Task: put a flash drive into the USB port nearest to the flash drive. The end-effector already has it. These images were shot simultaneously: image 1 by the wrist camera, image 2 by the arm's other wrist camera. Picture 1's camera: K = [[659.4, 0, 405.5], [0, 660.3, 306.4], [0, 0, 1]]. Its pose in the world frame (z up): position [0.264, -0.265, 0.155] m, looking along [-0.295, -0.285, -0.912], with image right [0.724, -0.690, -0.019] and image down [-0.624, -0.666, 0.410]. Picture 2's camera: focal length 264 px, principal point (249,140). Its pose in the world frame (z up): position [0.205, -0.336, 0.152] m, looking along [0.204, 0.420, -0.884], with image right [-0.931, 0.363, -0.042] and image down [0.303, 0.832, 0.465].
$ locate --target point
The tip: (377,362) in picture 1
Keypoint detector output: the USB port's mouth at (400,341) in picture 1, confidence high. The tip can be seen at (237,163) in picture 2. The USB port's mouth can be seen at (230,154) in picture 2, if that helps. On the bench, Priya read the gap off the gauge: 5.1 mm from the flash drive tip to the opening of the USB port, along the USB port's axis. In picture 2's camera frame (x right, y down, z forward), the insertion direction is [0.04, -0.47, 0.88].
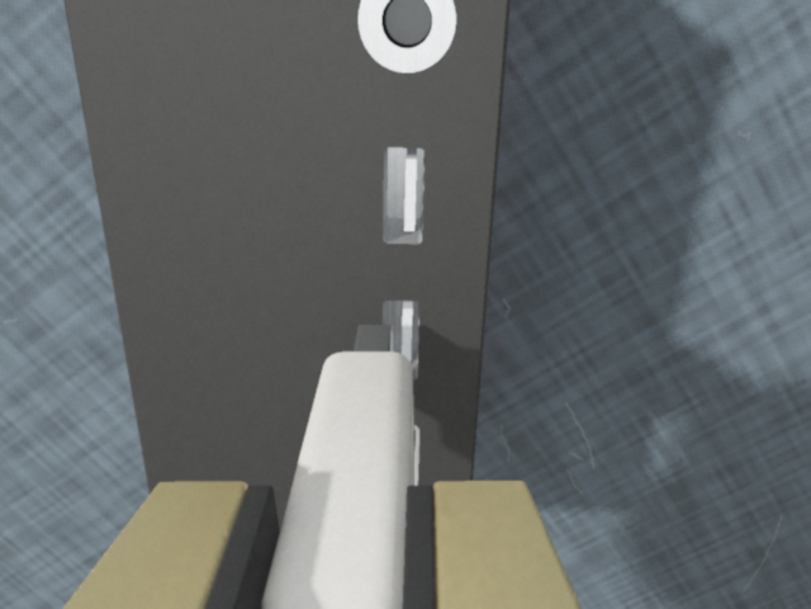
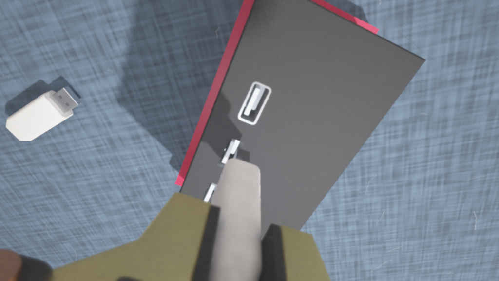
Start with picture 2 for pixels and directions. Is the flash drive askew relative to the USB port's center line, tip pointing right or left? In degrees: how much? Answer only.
1° left
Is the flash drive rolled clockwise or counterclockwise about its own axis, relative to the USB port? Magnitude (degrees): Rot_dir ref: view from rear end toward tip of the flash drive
3° counterclockwise
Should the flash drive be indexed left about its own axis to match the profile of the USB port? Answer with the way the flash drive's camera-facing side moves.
No
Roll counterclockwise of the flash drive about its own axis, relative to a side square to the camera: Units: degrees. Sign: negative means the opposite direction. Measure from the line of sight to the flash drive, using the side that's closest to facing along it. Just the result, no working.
-14
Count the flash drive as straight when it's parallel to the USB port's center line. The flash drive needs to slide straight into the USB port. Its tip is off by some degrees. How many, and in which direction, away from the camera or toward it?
2 degrees, away from the camera.
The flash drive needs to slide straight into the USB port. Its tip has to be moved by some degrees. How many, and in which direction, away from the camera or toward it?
2 degrees, toward the camera.
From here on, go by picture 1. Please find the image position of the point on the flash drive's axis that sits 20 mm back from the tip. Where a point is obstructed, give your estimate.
(365,456)
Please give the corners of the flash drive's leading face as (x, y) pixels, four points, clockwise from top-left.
(358,323), (392,323), (395,399), (363,399)
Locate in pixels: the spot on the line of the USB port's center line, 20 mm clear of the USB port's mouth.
(395,420)
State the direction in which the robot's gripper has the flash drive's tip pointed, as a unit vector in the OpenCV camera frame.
[0.02, -0.44, 0.90]
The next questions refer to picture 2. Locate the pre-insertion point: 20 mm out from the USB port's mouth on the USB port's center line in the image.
(223,189)
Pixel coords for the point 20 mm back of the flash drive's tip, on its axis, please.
(233,201)
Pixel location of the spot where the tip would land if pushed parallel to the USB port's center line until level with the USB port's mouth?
(238,156)
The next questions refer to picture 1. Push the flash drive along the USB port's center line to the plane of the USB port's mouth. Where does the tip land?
(379,345)
